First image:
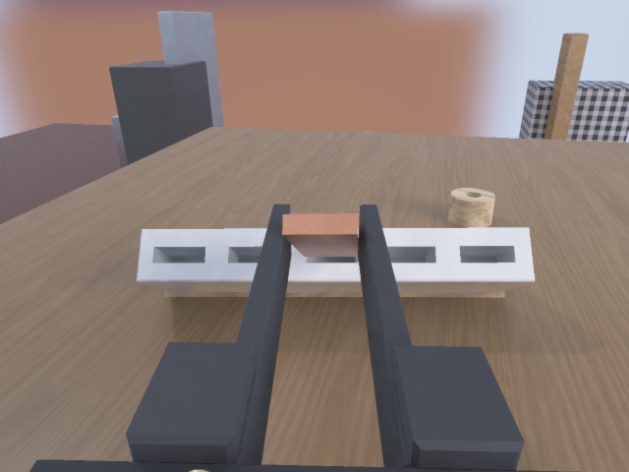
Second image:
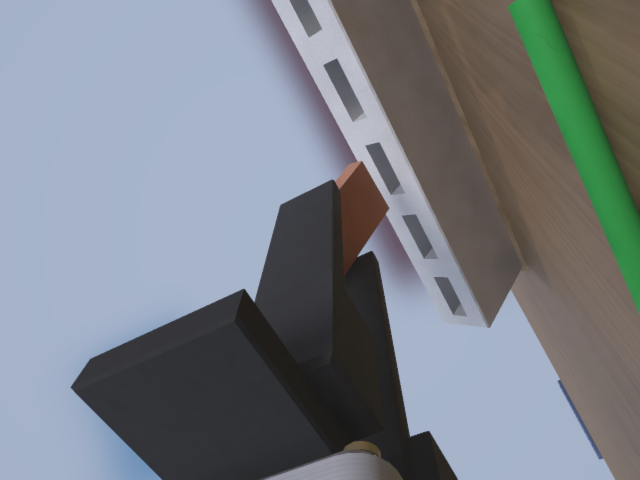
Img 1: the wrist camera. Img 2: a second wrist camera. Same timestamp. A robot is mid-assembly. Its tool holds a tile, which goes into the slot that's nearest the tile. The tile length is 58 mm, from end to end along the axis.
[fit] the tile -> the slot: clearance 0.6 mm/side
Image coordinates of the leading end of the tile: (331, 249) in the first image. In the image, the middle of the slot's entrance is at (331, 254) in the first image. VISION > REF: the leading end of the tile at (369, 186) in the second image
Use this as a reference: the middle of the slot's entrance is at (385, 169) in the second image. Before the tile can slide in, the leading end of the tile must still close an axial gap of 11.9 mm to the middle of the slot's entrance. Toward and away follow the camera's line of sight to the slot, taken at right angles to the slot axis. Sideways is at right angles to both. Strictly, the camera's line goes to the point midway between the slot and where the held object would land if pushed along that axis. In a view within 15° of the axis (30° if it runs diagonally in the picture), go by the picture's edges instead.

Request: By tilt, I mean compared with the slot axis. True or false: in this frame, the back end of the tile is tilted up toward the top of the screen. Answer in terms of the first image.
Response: False
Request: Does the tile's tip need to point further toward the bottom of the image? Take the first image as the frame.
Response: Yes
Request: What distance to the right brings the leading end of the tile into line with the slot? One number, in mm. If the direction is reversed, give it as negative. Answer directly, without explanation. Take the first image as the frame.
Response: 0
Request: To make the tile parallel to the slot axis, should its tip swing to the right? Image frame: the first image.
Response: No
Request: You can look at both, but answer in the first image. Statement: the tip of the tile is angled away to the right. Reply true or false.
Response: true
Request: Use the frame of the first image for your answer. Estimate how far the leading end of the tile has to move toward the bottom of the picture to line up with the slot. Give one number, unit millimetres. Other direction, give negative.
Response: 0
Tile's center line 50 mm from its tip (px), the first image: (322, 228)
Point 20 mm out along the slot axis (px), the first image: (331, 245)
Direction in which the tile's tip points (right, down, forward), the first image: [0.10, 0.17, 0.98]
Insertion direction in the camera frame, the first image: [0.04, 0.24, 0.97]
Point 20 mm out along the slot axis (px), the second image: (358, 198)
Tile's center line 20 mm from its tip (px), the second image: (345, 218)
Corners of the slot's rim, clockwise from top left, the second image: (365, 145), (379, 141), (405, 193), (390, 195)
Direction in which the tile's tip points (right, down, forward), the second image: [0.50, -0.66, 0.56]
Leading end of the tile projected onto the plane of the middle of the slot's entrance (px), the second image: (385, 169)
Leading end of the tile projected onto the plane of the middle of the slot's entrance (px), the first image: (331, 254)
